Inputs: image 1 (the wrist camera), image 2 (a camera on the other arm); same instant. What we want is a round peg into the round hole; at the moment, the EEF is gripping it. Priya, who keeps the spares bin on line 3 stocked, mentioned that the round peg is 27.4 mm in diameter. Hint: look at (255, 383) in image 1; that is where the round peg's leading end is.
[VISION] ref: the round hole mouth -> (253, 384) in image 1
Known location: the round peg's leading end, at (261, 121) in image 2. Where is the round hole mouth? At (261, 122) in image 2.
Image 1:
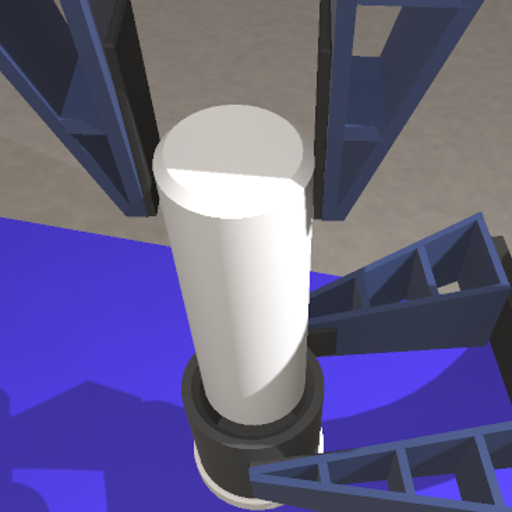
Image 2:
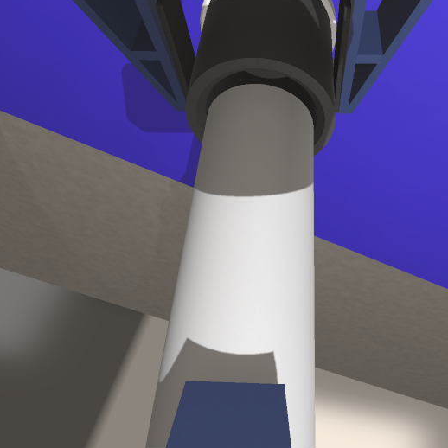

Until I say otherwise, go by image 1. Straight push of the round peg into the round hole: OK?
Yes. It's lined up and straight, so push it straight in.
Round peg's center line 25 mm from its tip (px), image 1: (250, 330)
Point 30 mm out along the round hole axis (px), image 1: (246, 318)
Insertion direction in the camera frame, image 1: [-0.03, 0.49, 0.87]
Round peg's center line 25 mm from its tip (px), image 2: (254, 200)
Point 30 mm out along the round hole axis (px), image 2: (252, 219)
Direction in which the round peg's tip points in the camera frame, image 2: [0.01, -0.86, 0.51]
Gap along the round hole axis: 0.1 mm
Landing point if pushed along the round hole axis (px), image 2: (261, 120)
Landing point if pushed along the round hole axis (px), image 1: (255, 383)
